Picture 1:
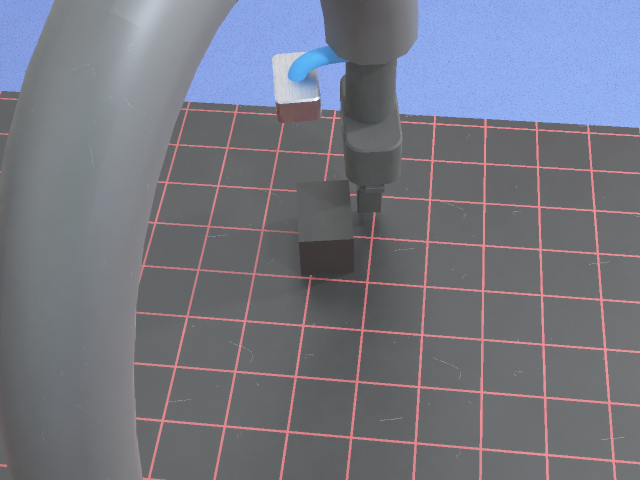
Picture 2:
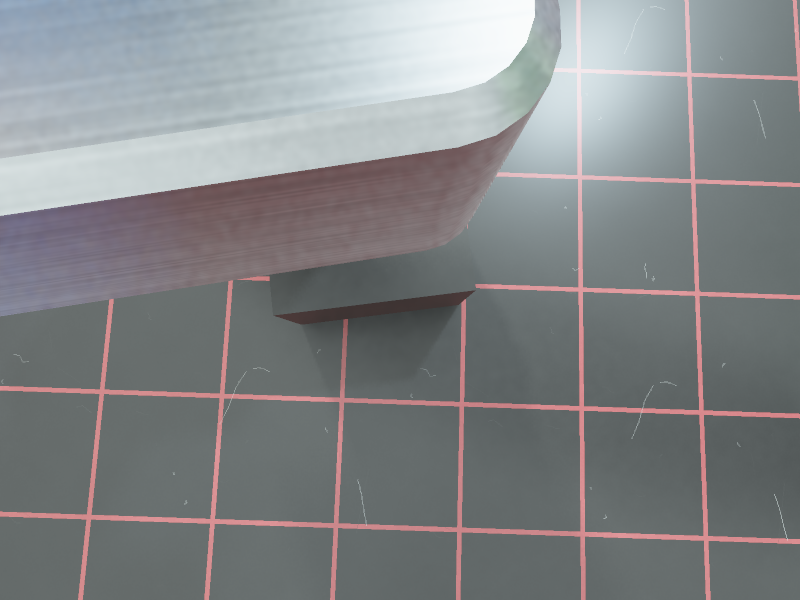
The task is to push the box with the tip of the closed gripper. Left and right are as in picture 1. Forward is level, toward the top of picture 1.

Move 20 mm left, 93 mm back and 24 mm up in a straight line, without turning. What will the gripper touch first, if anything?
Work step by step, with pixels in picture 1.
Path of the gripper's tip: [369, 205] to [349, 272]
Height above the table: 11 mm to 35 mm
After 31 mm, a finger hits the box at [351, 227].
Answer: The box
